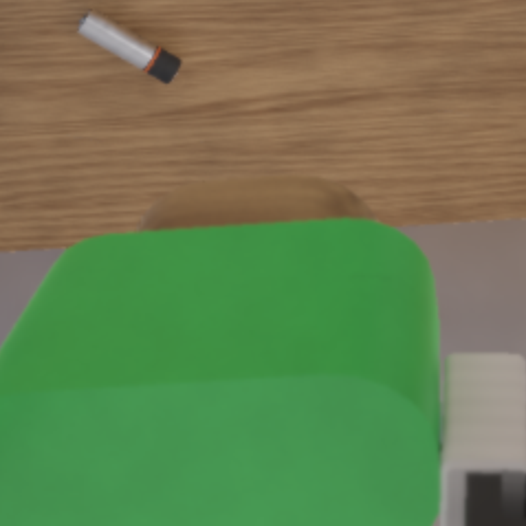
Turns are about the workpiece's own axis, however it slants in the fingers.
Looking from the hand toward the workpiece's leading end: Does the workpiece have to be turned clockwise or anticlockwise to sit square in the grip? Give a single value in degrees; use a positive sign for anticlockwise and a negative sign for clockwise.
-6

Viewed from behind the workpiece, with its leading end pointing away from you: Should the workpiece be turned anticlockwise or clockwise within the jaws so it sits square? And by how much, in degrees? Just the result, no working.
clockwise, 6°

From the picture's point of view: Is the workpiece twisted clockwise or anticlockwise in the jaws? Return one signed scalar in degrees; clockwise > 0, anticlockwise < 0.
-6
